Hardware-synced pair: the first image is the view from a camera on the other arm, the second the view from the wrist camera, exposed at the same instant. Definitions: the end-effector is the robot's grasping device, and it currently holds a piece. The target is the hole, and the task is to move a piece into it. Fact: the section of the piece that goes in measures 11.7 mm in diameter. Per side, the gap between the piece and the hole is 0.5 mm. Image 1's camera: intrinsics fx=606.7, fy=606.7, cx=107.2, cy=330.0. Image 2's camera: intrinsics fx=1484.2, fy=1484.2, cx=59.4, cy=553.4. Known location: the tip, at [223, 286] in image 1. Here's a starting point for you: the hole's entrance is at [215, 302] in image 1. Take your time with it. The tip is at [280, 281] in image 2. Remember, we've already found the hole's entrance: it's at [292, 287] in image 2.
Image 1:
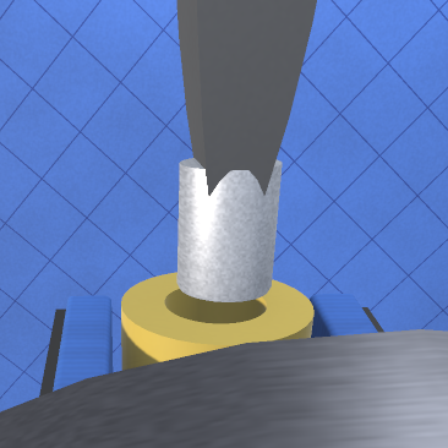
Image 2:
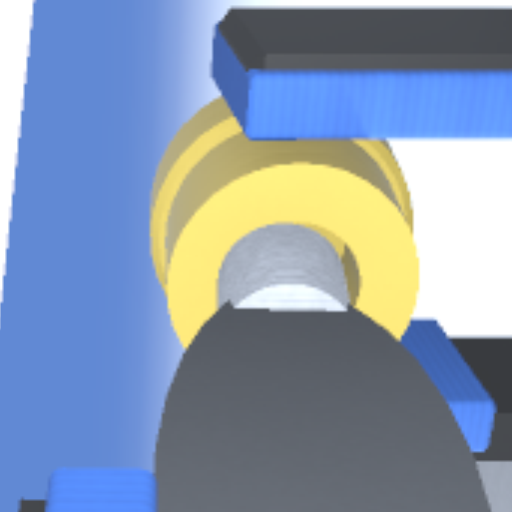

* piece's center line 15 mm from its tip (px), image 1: [230, 164]
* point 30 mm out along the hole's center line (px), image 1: [230, 37]
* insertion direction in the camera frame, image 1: [0.02, 0.90, 0.43]
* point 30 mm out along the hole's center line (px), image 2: [324, 433]
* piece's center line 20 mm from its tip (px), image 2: [289, 373]
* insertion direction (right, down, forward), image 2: [0.05, -0.53, 0.85]
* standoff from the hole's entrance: 1.6 mm
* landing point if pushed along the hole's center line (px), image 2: [279, 275]
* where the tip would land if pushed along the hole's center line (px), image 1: [222, 298]
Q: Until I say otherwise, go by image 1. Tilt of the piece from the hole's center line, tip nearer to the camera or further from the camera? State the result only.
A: nearer
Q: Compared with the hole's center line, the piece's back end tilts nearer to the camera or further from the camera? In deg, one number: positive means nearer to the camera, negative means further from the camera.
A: -2
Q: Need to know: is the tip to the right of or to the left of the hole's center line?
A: right
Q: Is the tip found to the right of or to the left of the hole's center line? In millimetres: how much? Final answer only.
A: 0.9 mm right
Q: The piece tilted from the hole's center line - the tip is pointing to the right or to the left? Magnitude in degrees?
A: 1° right
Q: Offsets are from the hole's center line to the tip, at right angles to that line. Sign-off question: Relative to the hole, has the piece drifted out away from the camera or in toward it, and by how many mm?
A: Out away from the camera, 1.5 mm
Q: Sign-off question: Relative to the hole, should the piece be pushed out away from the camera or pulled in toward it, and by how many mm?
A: In toward the camera, 1.5 mm
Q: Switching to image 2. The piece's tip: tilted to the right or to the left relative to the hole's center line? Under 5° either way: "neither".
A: neither
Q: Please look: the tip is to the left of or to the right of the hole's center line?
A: left
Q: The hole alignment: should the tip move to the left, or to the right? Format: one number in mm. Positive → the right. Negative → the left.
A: 1.0
